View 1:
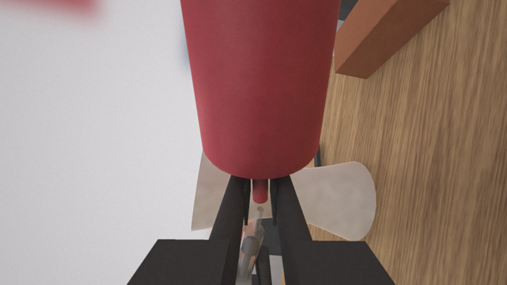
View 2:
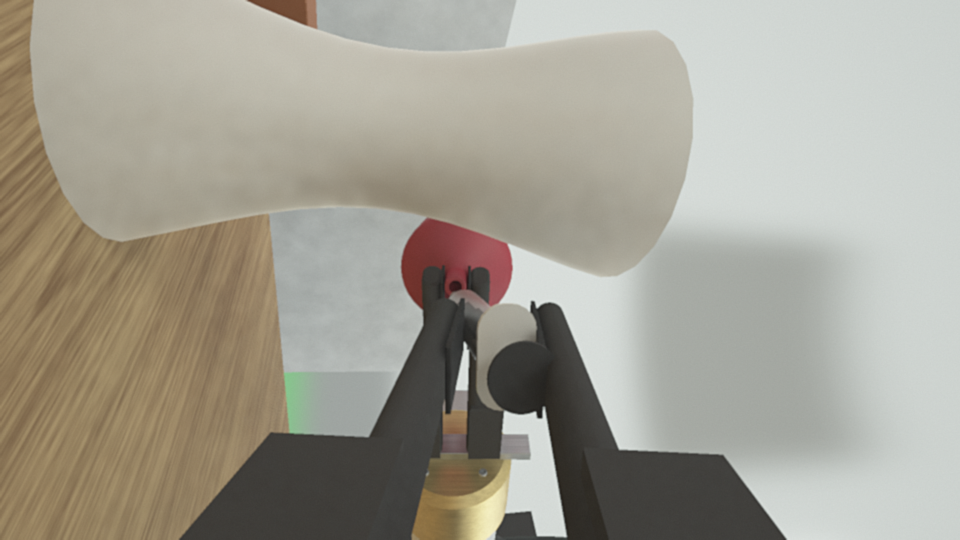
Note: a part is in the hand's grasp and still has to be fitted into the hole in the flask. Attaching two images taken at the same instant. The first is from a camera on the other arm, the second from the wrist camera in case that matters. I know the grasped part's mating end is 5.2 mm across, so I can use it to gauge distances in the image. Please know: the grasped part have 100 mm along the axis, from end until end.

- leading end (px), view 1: (260, 209)
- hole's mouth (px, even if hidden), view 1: (260, 198)
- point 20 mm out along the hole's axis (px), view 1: (260, 220)
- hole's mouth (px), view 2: (455, 286)
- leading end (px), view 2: (454, 296)
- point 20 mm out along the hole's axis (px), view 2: (454, 298)
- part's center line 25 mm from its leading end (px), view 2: (465, 308)
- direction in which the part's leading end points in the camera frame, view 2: [-0.21, -0.13, 0.97]
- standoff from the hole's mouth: 6 mm
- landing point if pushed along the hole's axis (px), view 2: (455, 293)
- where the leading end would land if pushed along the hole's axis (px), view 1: (260, 201)
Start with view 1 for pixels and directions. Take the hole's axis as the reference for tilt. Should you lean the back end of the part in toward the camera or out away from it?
toward
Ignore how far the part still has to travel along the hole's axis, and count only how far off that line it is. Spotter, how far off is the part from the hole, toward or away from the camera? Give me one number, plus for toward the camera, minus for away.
+3 mm
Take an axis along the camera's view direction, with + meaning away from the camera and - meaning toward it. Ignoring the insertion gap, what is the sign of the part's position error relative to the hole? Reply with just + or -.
-
